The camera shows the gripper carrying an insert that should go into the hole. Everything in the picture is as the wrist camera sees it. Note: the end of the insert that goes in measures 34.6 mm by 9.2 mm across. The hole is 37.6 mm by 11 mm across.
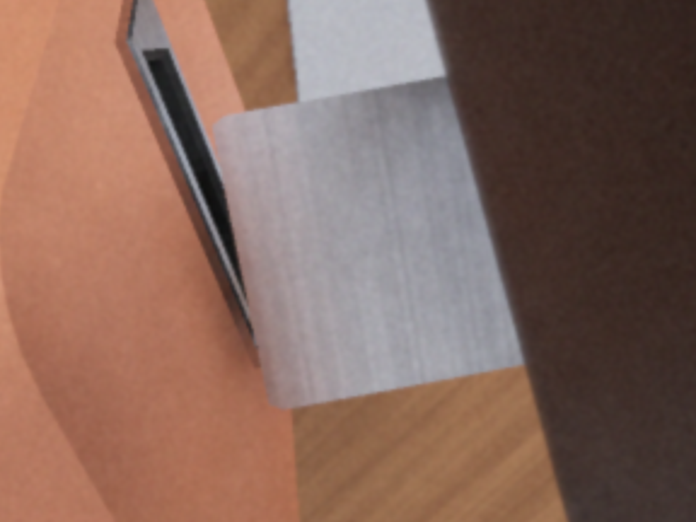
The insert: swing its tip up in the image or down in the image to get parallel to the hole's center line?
Down
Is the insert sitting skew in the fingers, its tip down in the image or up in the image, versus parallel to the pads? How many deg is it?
7 deg up
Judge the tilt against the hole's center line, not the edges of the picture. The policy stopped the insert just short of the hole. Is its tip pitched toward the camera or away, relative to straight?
Its tip is pitched toward the camera.
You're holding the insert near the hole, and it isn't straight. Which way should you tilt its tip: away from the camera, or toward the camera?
away
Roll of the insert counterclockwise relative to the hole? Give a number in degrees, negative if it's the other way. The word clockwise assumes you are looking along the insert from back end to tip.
-17
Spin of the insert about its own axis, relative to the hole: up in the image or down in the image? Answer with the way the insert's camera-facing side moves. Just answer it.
Up
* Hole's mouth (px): [206, 172]
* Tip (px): [241, 255]
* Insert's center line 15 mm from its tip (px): [372, 231]
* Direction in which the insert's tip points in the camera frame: [-0.98, 0.18, -0.02]
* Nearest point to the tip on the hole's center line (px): [224, 167]
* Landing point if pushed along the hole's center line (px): [222, 261]
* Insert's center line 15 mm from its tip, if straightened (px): [369, 220]
